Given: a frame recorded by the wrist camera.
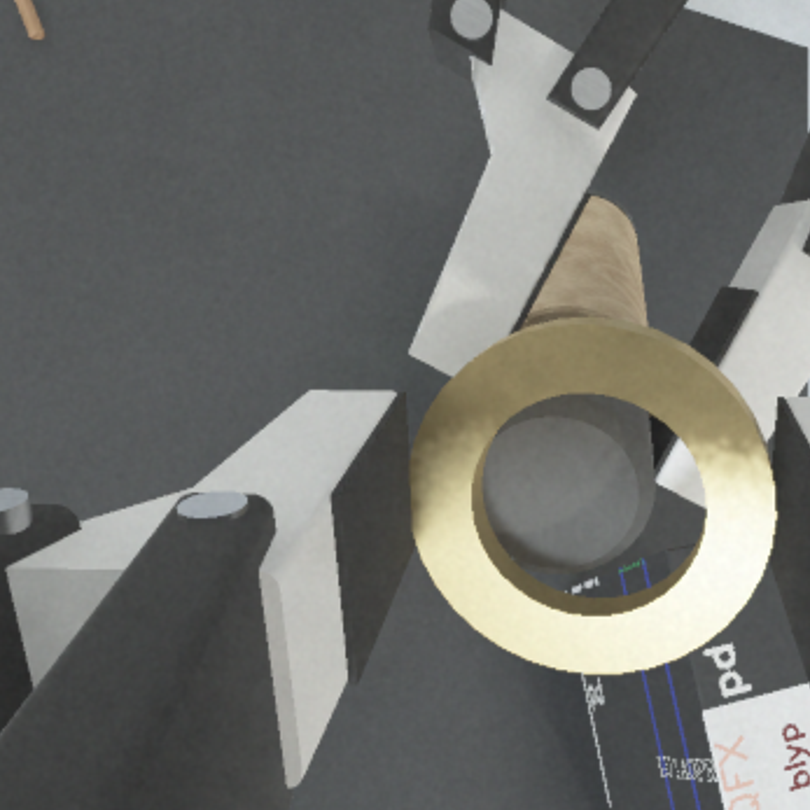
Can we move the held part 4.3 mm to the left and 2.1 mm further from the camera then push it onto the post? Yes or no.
No. Tilt the held part's back end 8° to the right and 5° further from the camera, pivoting on its leading end. Then make that move, and slide it straight on.
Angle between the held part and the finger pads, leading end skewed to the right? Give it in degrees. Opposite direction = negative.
8
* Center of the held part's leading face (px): [593, 494]
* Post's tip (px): [554, 495]
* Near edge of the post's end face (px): [560, 417]
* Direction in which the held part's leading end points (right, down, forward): [0.12, -0.30, 0.94]
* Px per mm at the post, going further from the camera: 7.9
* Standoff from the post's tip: 3.3 mm
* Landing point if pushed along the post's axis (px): [594, 481]
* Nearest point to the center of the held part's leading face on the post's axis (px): [553, 508]
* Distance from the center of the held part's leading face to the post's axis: 4.8 mm
